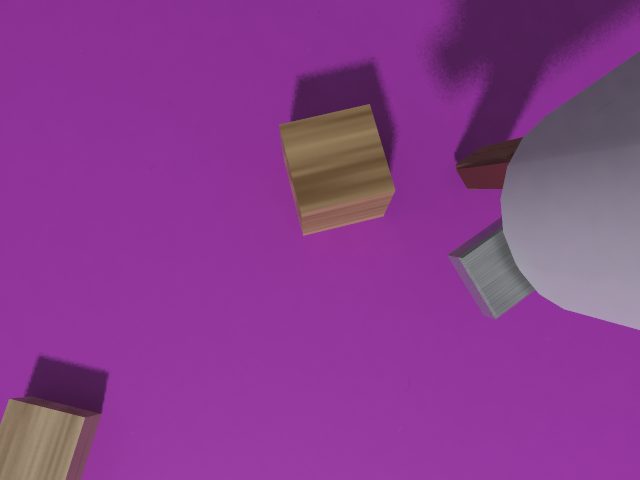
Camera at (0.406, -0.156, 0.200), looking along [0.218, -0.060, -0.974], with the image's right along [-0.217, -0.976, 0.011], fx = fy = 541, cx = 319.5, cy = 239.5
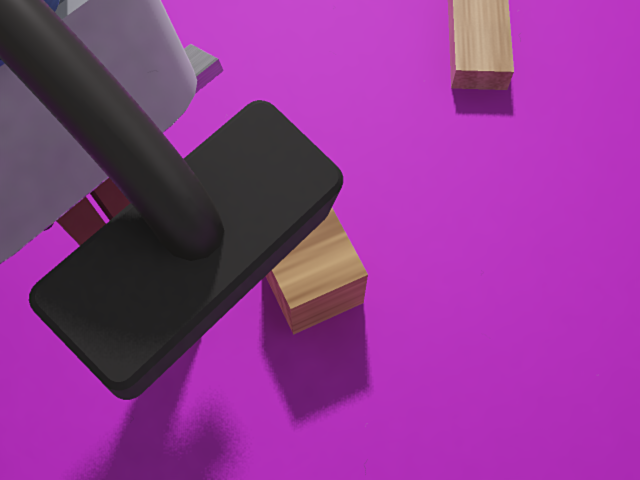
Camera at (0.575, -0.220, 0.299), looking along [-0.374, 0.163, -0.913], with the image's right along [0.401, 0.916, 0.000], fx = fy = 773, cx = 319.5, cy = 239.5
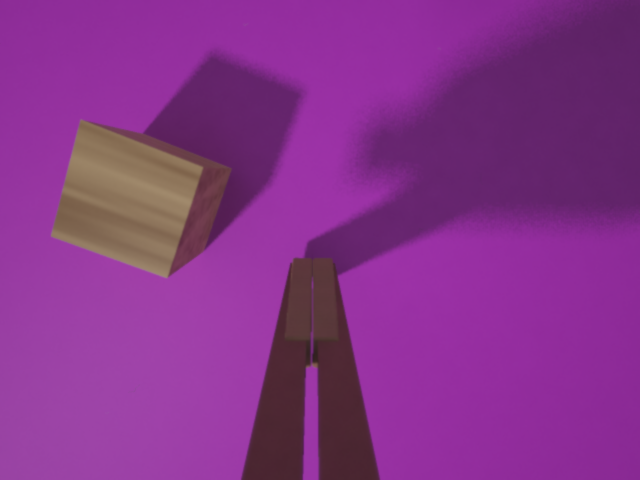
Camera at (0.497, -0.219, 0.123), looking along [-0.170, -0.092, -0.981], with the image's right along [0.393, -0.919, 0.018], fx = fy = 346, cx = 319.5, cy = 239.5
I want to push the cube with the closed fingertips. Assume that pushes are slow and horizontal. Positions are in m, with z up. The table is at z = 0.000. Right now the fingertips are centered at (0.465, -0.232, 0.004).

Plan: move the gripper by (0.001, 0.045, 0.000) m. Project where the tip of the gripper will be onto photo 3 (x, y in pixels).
(191, 219)

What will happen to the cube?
It slides, and turns clockwise by about 15° (seen from above).

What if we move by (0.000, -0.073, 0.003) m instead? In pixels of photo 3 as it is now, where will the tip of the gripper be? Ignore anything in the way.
(496, 347)

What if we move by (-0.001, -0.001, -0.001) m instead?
(313, 273)

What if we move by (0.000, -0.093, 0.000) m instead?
(537, 362)

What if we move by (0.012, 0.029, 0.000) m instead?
(247, 206)
